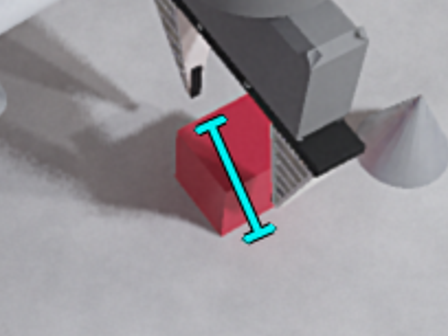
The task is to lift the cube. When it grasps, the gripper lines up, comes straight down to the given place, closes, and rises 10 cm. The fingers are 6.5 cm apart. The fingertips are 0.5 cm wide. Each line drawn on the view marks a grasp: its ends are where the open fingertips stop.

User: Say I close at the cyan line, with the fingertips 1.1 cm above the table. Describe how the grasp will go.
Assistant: It's held firmly, and lifts cleanly.
